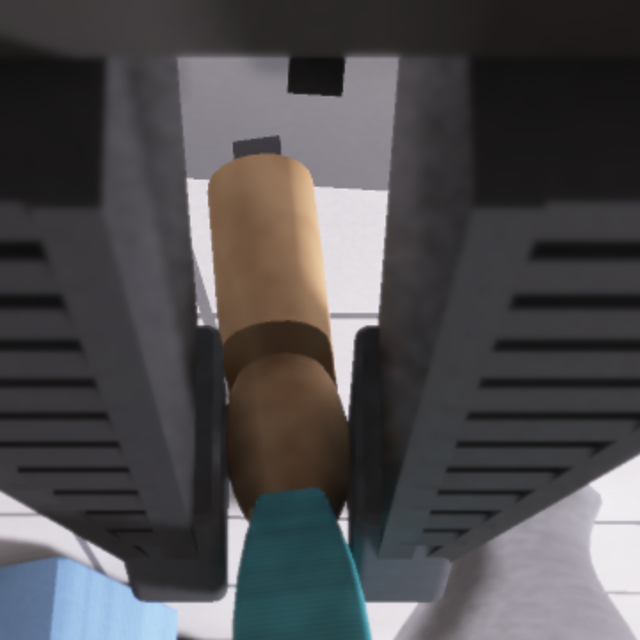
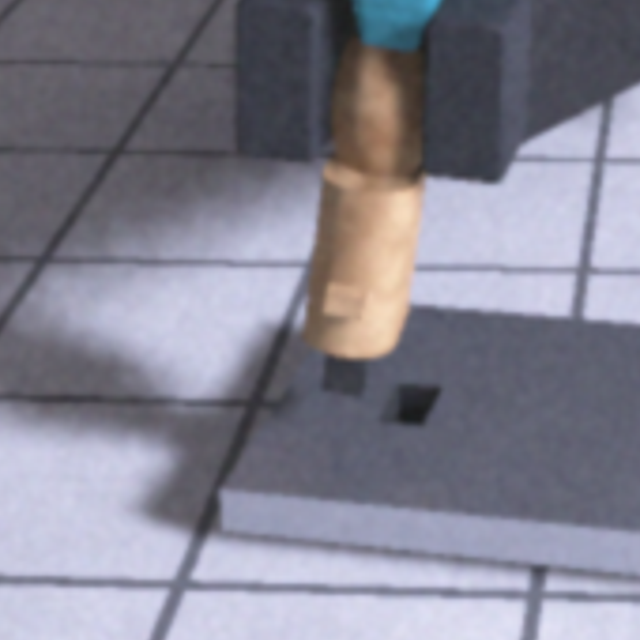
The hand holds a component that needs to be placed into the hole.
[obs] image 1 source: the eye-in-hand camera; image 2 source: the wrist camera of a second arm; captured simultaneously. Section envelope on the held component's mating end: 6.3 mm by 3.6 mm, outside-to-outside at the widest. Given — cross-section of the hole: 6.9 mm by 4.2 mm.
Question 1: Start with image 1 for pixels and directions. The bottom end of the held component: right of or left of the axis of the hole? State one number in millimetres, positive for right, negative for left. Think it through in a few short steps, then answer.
Tip at (260, 164), hole at (316, 67)
Gap along the axis ≈ 5.1 mm
Pushed straight in, it lands at (264, 107)
Its miss has a component of 49.2 px left
Scale that way ≈ 13.11 px/mm
Offset = 49.2 / 13.11 = 3.8 mm
Answer: -3.8
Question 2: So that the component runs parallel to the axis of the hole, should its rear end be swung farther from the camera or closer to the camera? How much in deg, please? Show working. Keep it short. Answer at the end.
If it were straight, the component would be seen about 57° from end-on
It's seen about 50° from end-on
Its rear end leans 57 - 50 = 7° closer to the camera, so its tip points farther from the camera
Answer: Farther, 7°
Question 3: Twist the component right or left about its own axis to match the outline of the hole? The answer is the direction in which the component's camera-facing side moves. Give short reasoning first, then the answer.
Across its tip, its midline runs from (237, 167) to (283, 161)
Matched to the hole, that would run from (237, 165) to (284, 163)
So it's rolled about 7° left
Answer: Right
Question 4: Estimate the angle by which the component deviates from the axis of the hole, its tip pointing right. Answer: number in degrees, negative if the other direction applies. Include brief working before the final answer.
Tip at (260, 164)
30 mm back along its center line: (293, 506)
If it were straight, that would be at (235, 529)
The difference has a component of 56.4 px right
At about 14.13 px/mm, that's 56.4 / 14.13 = 4.0 mm
Its rear end leans asin(4.0 / 30) = 8° that way, so its tip points left
Answer: -8
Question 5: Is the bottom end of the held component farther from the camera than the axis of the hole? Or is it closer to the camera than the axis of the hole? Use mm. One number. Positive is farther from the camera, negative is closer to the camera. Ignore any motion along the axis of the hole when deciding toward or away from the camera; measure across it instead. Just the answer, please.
5.5
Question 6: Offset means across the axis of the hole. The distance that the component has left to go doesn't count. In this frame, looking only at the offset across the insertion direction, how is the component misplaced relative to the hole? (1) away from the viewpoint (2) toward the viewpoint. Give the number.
1
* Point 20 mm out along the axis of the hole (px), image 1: (302, 307)
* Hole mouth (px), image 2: (410, 404)
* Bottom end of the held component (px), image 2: (348, 379)
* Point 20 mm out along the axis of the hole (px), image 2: (402, 197)
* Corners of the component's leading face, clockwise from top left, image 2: (333, 362), (374, 368), (362, 398), (320, 391)
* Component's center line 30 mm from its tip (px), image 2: (393, 45)
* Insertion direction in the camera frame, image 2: [0.01, 0.95, 0.30]
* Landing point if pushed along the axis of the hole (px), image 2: (350, 432)
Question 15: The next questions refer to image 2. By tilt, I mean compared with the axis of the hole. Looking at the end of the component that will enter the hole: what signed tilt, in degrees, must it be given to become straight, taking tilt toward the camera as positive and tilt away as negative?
-5°
